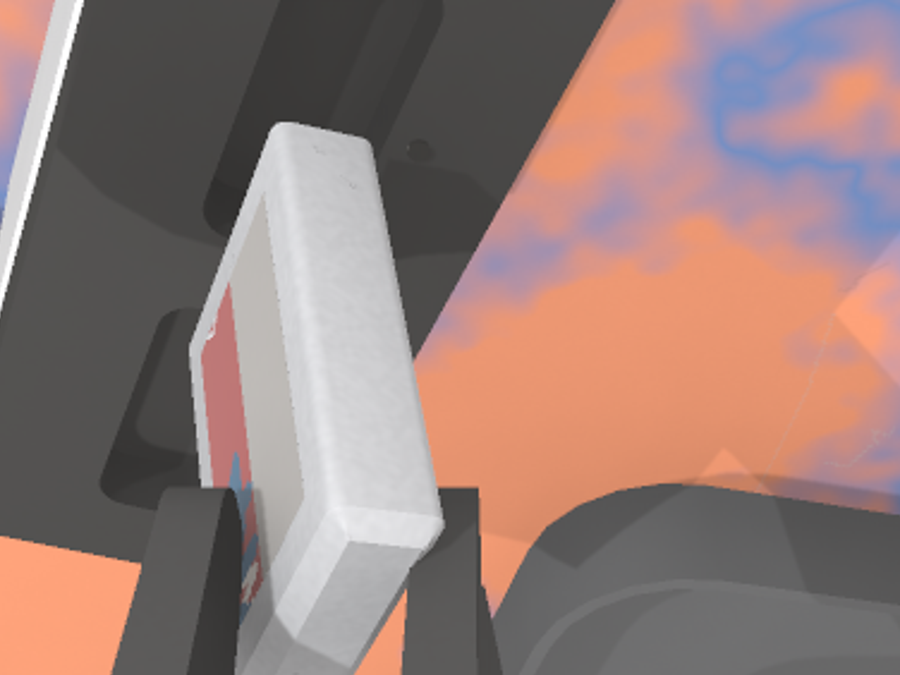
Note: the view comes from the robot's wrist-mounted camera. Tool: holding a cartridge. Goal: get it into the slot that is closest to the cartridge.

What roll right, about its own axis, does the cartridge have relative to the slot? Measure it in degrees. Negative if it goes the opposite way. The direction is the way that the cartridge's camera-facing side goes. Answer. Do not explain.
-1

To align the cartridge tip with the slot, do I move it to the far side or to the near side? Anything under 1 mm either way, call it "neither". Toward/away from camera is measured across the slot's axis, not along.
Near side

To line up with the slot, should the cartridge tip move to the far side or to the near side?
Near side

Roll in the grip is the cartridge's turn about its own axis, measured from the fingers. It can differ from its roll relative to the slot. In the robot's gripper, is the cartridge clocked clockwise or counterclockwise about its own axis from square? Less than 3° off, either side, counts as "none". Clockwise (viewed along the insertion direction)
Clockwise

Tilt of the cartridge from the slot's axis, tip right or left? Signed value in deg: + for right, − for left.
-7

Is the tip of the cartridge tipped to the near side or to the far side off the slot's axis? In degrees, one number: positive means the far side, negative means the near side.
-1

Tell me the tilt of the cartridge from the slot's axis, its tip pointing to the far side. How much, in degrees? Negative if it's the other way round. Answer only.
-1

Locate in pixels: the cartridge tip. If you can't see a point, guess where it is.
[273, 241]

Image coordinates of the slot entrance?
[316, 117]

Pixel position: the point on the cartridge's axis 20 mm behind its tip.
[299, 432]

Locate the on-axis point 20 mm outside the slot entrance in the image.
[314, 292]

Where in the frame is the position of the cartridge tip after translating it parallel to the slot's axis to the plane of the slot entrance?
[276, 175]

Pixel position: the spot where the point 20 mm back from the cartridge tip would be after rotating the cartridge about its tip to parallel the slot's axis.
[266, 430]

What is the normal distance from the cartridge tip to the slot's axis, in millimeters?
7.0
